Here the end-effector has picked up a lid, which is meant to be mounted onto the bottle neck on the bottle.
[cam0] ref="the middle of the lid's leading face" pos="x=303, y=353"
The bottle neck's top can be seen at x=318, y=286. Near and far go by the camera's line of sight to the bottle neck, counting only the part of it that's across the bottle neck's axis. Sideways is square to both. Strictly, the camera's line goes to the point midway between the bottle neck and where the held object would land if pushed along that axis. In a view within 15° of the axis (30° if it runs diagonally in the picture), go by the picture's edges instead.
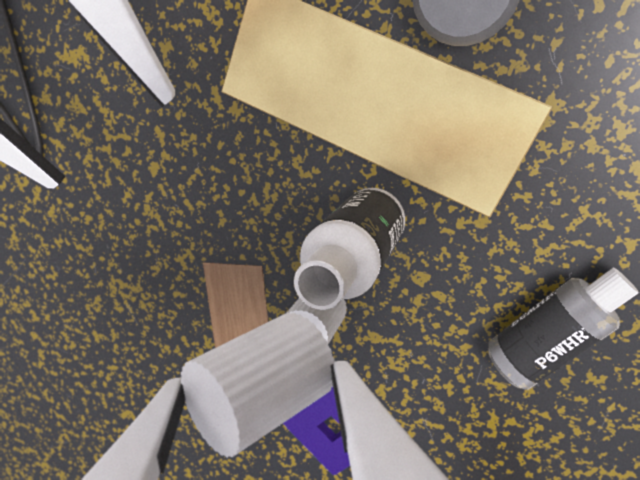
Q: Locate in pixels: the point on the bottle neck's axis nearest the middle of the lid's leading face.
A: x=284, y=328
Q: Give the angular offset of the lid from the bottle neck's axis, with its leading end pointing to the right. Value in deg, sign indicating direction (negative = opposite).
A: 21
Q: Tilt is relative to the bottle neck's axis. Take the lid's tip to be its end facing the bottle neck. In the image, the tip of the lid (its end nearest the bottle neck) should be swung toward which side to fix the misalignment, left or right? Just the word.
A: left
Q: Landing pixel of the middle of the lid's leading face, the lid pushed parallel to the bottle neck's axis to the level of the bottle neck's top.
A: x=335, y=307
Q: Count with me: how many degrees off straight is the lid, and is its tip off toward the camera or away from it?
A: 17 degrees, toward the camera.
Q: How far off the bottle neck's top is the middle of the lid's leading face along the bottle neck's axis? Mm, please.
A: 28.8 mm
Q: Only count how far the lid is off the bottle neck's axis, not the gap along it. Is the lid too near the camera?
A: No
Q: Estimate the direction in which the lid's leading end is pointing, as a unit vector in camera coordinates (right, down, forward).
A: [0.71, -0.27, 0.65]
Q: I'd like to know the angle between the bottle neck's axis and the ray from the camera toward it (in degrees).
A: 30°
